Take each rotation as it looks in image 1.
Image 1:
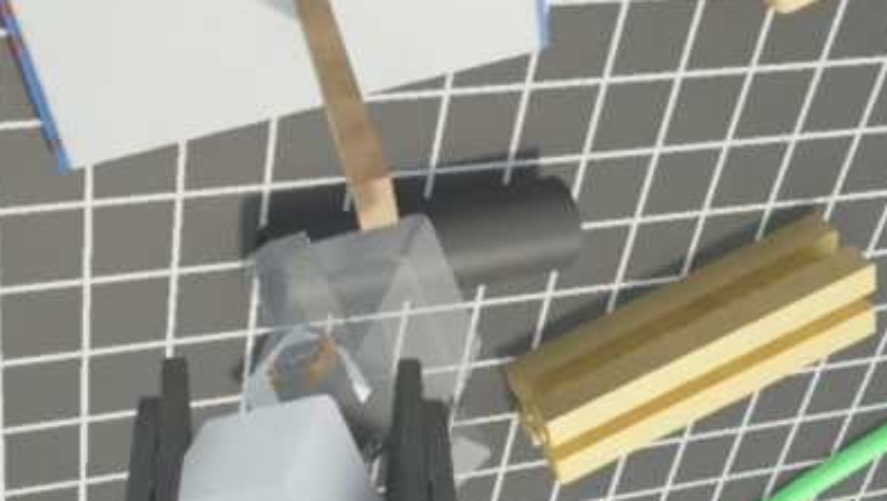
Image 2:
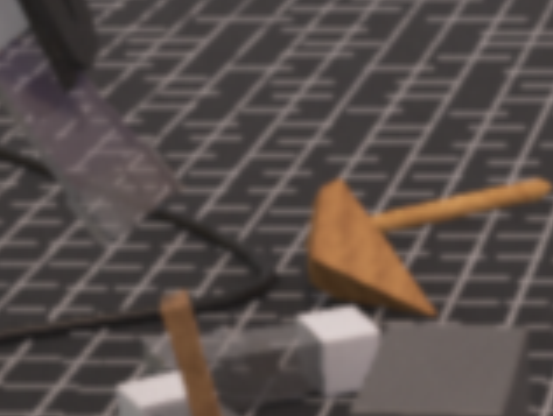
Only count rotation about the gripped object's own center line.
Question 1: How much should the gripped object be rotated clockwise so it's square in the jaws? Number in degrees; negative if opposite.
25.3
